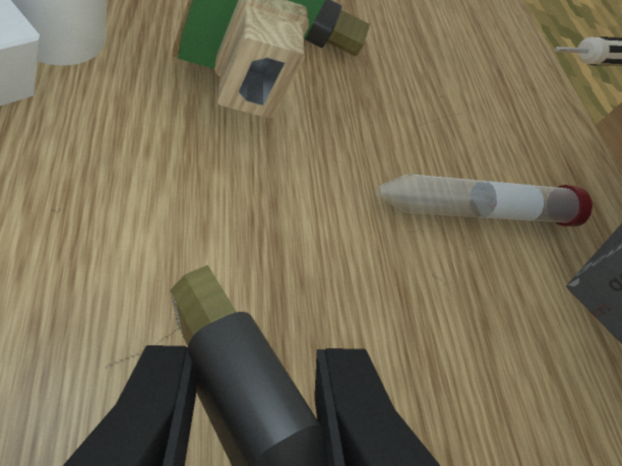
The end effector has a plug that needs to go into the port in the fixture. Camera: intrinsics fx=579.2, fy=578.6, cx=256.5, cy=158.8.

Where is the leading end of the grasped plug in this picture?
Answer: (192, 299)
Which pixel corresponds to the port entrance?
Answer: (259, 80)
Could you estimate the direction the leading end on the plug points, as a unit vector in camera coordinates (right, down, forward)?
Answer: [-0.47, -0.55, 0.69]
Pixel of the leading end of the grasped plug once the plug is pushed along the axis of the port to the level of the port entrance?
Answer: (214, 65)
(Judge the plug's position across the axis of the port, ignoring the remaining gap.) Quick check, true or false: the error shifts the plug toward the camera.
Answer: True
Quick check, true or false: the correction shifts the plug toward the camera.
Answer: False
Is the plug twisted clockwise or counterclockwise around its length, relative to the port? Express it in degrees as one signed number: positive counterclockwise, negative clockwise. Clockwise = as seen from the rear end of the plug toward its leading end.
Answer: 19
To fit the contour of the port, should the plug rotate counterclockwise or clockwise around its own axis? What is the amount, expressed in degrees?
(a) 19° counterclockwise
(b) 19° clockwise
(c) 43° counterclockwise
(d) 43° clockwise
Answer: b
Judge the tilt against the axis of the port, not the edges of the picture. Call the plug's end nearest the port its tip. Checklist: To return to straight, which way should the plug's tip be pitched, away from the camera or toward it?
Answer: The tip should be pitched 13° toward the camera.
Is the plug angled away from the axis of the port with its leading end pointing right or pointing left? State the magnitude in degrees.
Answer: Left, 28°
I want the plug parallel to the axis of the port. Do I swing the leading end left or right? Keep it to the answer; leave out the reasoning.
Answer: Right
